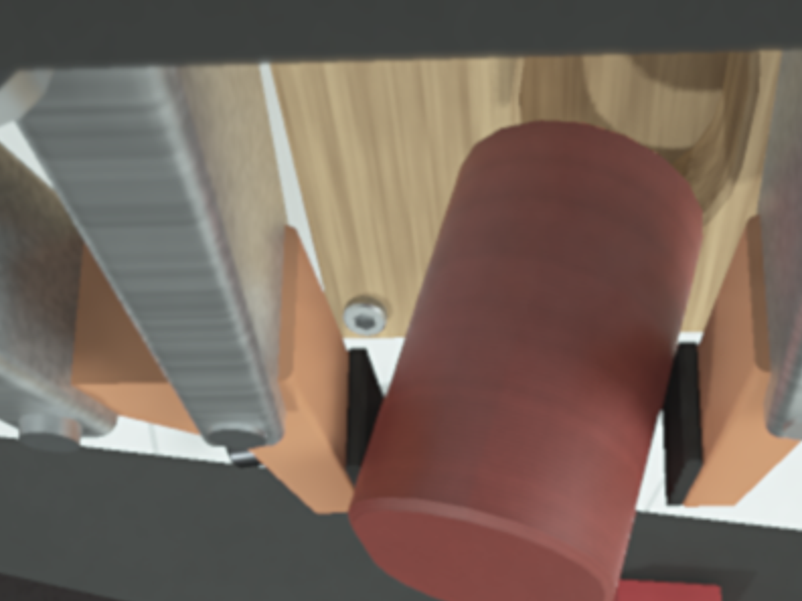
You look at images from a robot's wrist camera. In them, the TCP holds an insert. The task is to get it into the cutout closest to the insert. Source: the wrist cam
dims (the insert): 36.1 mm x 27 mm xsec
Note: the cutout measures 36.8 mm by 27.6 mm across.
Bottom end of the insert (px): (580, 234)
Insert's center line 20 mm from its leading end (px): (535, 392)
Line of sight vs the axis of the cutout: 35 deg
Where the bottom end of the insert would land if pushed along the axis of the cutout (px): (573, 124)
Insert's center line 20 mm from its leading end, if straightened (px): (587, 367)

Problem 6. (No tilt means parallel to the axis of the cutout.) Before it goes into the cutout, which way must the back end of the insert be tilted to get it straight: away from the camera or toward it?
The back end must be tilted 13° toward the camera.

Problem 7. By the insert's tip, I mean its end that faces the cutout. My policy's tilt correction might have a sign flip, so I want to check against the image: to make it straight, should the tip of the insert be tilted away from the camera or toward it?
The tip should be tilted away from the camera.

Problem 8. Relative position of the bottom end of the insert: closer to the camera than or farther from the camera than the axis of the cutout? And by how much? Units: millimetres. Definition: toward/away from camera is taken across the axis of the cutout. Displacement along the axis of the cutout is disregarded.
2.3 mm closer

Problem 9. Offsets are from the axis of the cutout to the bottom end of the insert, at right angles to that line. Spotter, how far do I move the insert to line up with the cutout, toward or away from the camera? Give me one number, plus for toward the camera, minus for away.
-2.3 mm

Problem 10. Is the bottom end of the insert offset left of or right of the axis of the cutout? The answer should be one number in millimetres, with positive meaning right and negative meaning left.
-6.8

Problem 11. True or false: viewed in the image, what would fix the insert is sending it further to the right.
True

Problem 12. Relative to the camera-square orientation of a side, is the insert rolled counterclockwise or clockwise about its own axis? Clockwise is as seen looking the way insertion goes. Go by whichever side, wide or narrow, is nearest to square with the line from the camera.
Counterclockwise

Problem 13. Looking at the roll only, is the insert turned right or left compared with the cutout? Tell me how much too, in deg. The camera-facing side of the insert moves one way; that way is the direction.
0 deg

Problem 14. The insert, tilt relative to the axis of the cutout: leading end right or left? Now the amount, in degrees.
17 deg right

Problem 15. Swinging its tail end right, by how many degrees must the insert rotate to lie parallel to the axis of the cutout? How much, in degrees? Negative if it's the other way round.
17
